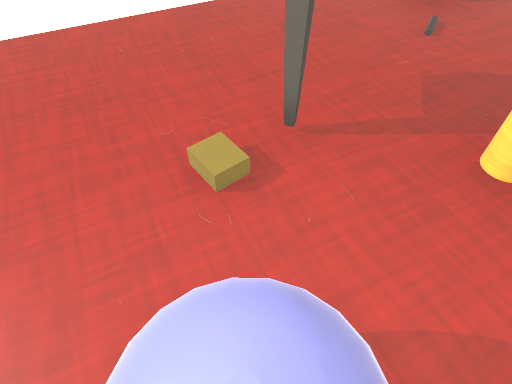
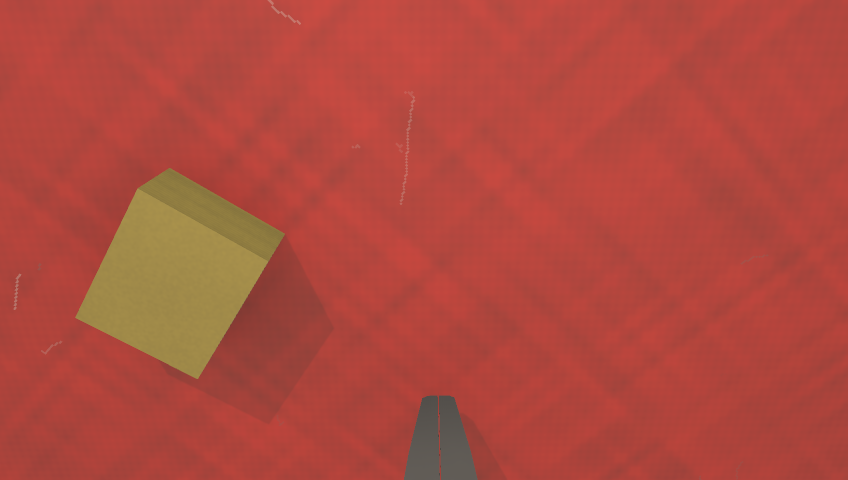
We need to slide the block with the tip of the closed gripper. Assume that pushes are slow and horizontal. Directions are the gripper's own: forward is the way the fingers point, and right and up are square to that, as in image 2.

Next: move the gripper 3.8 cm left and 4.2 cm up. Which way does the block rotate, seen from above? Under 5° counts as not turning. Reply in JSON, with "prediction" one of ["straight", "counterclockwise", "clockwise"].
{"prediction": "counterclockwise"}

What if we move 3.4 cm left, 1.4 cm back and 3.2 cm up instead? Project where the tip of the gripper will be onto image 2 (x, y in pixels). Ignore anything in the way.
(208, 292)
